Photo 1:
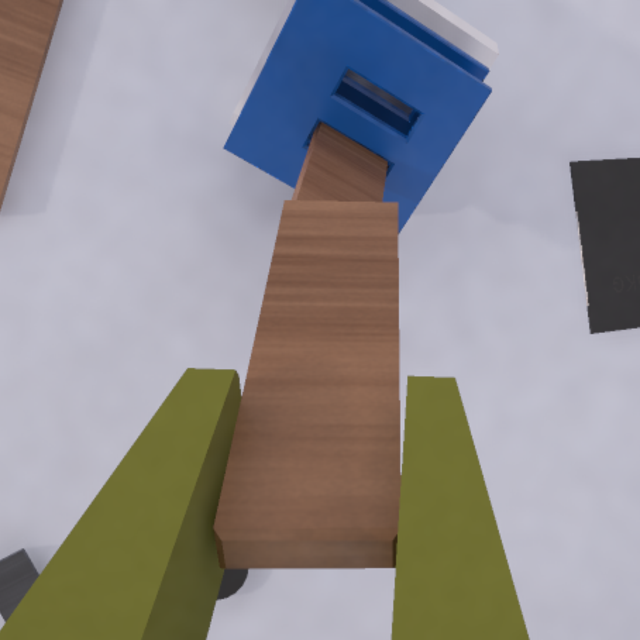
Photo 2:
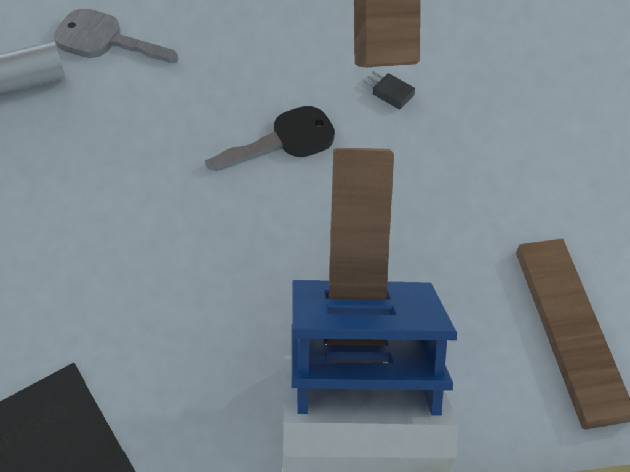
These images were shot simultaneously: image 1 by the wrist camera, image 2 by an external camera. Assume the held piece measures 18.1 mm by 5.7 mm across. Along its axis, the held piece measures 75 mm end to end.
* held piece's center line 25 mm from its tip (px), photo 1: (334, 294)

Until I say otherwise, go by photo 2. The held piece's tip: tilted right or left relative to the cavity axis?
right

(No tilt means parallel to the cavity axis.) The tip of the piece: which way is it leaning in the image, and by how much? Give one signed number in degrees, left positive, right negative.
-3°
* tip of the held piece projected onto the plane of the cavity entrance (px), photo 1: (371, 80)
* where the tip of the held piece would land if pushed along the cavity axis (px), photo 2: (375, 314)
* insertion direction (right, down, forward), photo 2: [-0.03, 0.97, 0.26]

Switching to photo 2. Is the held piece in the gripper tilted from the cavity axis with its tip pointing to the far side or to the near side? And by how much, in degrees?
0°
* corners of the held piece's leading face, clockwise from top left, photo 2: (358, 66), (407, 63), (415, 64), (367, 67)
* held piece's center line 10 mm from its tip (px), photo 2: (387, 28)
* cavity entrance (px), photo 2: (360, 309)

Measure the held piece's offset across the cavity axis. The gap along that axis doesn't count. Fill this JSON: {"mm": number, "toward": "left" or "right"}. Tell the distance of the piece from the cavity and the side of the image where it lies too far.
{"mm": 4.4, "toward": "right"}

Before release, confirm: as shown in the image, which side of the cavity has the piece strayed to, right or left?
Right
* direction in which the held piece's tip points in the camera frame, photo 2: [0.02, 0.97, 0.26]

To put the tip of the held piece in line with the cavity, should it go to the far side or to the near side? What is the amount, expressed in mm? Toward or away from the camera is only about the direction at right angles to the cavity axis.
3.7 mm to the far side

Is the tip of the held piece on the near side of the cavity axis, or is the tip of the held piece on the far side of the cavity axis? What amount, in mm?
3.7 mm to the near side

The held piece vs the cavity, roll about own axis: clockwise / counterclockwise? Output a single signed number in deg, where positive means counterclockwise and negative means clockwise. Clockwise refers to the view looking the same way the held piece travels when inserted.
30

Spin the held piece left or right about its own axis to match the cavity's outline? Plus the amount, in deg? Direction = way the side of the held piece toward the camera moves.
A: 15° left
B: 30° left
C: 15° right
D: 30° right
B
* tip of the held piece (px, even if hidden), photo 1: (342, 215)
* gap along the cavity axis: 72.8 mm
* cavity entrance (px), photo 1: (377, 105)
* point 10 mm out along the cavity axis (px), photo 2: (362, 278)
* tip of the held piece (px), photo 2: (387, 65)

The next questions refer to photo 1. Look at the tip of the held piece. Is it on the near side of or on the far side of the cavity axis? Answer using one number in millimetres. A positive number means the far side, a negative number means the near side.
-5.2

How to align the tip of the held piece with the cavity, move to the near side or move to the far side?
far side
